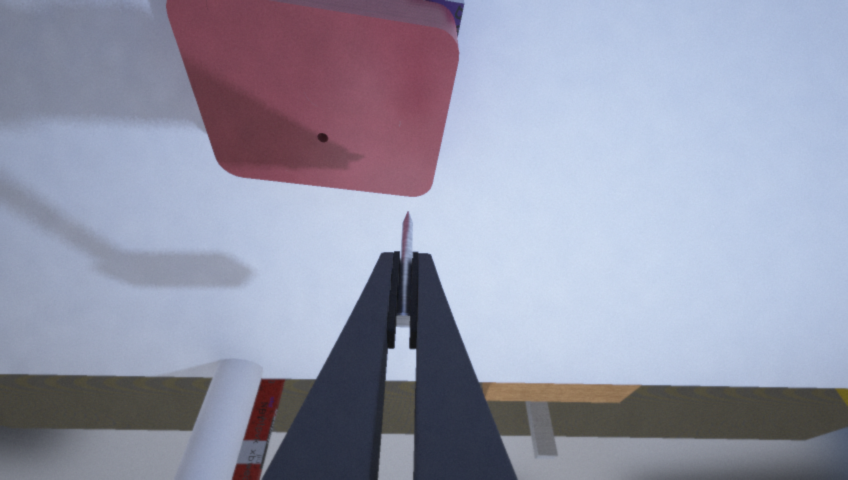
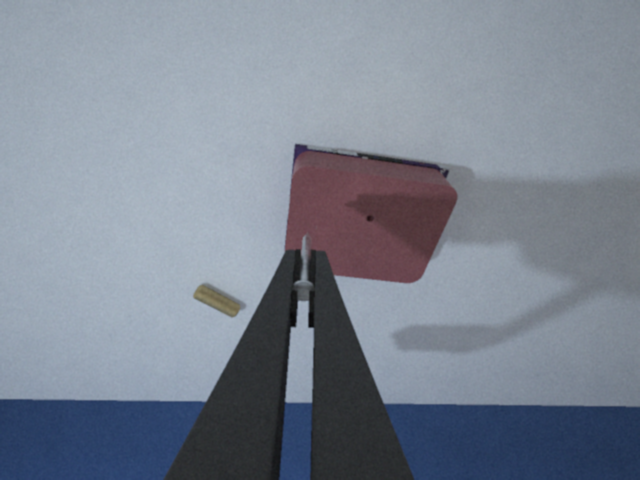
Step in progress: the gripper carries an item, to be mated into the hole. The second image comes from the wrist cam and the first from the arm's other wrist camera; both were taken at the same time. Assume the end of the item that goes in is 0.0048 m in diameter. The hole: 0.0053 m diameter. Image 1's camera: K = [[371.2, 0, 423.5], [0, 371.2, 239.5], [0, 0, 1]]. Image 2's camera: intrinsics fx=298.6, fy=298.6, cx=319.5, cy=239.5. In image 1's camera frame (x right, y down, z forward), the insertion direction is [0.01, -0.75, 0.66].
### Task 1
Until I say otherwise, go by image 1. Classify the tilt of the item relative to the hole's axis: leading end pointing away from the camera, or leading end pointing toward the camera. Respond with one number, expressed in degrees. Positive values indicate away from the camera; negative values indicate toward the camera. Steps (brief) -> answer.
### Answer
If it were straight, the item would be seen about 44° from end-on
It's seen about 49° from end-on
Its tail end leans 49 - 44 = 5° away from the camera, so its leading end points toward the camera
So: -5
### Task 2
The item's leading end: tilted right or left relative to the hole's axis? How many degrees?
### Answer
Left, 1 deg
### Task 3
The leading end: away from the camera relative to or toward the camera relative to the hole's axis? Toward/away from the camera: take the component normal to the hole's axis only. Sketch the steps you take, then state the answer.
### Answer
Image 1: leading end at [408, 211], hole at [322, 137]
Image 2: leading end at [307, 233], hole at [370, 218]
Let g be the gap along the axis, d the offset away from image 1's camera, and s the offset to the right in image 1
s ≈ 44.2 mm
In image 1 it looks 16.3 mm out along the axis: 0.59 g + 0.79 d - 0.16 s = 16.3
In image 2 it looks -1.4 mm out along the axis: 0.53 g - 0.71 d - 0.46 s = -1.4
Solving: g = 37.7 mm, d = 1.5 mm
So: Away
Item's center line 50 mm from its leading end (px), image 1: [403, 316]
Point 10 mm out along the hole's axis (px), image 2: [372, 226]
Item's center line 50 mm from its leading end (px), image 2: [303, 288]
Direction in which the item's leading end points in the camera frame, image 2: [0.00, -0.50, 0.87]
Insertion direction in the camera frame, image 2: [0.00, -0.57, 0.82]
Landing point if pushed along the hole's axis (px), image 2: [309, 202]
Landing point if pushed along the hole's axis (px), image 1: [410, 159]
